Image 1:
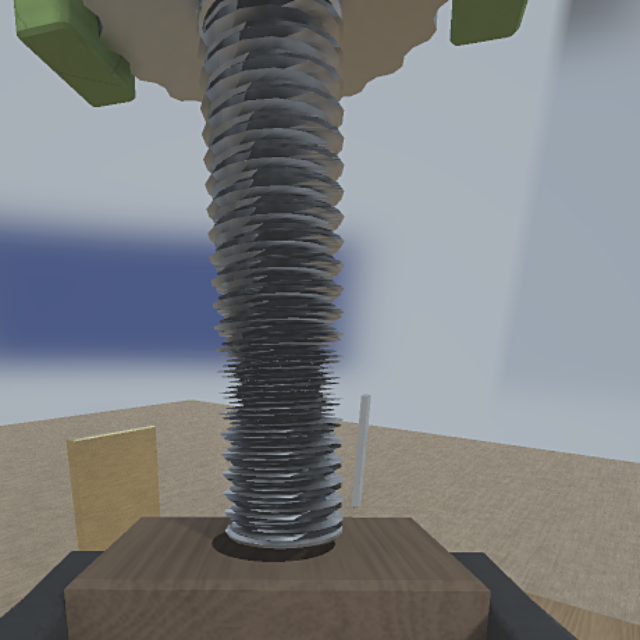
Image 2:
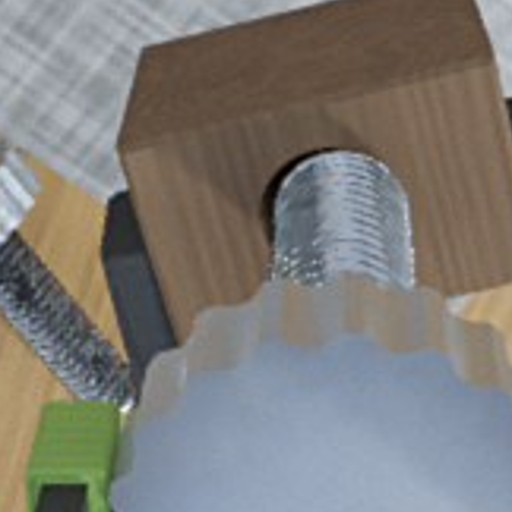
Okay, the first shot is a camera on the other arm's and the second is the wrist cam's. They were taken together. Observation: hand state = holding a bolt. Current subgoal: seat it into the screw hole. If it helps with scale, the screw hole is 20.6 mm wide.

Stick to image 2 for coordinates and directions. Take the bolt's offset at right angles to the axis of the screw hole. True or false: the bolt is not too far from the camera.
True
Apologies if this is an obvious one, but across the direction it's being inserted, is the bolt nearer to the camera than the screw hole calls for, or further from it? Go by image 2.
nearer
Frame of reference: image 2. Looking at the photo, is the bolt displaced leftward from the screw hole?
No
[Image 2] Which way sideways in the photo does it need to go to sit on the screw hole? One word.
left
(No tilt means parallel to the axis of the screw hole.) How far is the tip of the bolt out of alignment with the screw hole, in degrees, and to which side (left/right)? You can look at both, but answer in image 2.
2 degrees, right
